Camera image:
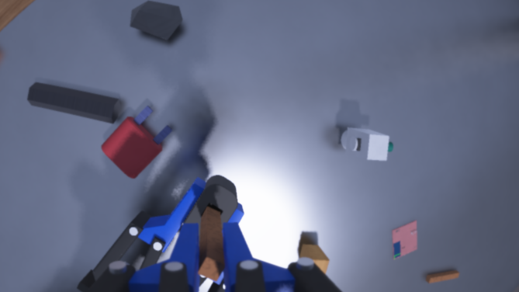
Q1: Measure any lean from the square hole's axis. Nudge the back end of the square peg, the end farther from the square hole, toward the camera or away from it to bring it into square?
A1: Toward the camera

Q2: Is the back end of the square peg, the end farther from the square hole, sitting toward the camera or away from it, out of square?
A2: Away from it

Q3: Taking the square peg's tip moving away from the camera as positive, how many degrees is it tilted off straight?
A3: -2°

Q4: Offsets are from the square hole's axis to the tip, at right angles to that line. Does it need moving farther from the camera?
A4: No.

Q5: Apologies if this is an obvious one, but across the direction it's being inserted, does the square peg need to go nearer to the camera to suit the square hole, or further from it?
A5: nearer

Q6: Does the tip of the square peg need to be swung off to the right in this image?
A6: Yes.

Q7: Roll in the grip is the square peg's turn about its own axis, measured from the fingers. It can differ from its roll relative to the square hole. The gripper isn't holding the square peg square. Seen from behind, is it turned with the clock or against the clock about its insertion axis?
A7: It's turned with the clock.

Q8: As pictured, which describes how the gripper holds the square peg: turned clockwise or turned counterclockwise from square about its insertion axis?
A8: It's held turned clockwise from square.
